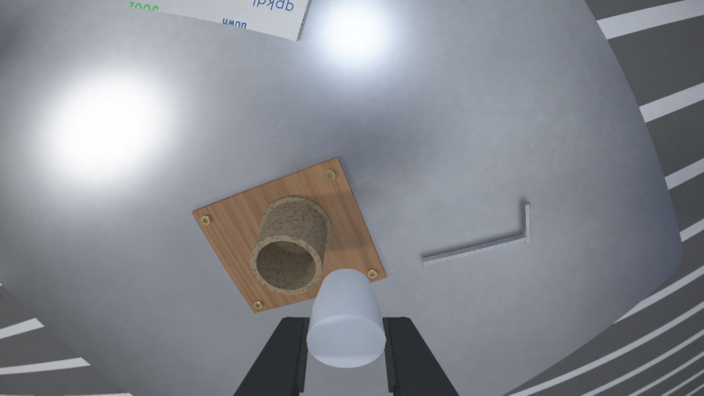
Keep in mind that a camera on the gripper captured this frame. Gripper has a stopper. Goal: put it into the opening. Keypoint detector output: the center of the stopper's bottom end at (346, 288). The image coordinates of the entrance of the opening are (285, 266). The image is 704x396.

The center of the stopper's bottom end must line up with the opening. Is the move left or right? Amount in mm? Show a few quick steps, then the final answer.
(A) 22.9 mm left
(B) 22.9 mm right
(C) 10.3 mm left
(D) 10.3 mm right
Leading end at (346, 288), opening at (285, 266)
Gap along the axis ≈ 9.9 mm
Pushed straight in, it lands at (346, 271)
Its miss has a component of 61.3 px right
Scale that way ≈ 2.68 px/mm
Offset = 61.3 / 2.68 = 22.9 mm
Answer: A
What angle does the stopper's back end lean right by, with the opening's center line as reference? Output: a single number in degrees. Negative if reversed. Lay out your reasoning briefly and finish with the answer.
Leading end at (346, 288)
20 mm back along its center line: (346, 328)
If it were straight, that would be at (344, 328)
The difference has a component of 1.3 px right
At about 3.22 px/mm, that's 1.3 / 3.22 = 0.4 mm
Its back end leans asin(0.4 / 20) = 1° that way, so its leading end points left
Answer: 1
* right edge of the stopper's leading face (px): (370, 291)
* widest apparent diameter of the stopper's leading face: 49 px
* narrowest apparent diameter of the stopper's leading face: 38 px
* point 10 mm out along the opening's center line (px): (281, 282)
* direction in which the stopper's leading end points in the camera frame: [0.00, -0.43, 0.90]
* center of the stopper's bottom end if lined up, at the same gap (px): (281, 282)
